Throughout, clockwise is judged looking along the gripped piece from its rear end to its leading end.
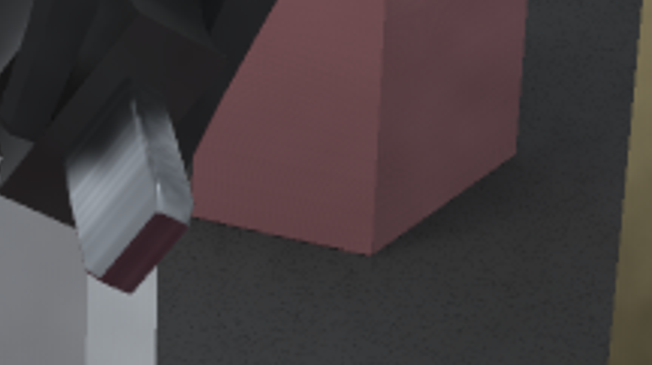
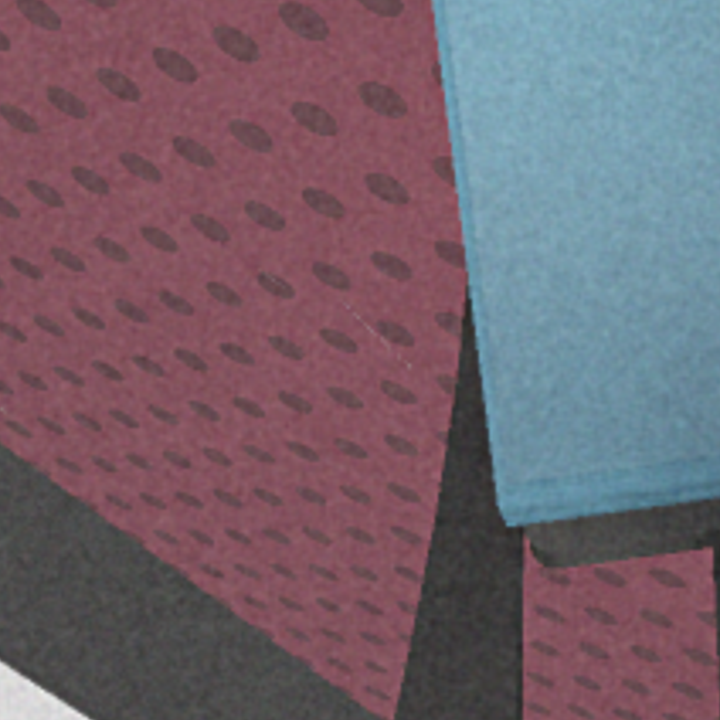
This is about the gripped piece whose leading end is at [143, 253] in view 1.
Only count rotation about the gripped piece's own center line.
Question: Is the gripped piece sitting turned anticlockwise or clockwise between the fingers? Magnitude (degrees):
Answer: anticlockwise, 7 degrees
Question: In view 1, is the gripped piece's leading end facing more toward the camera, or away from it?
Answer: toward
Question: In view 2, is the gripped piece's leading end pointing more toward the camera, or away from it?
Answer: away
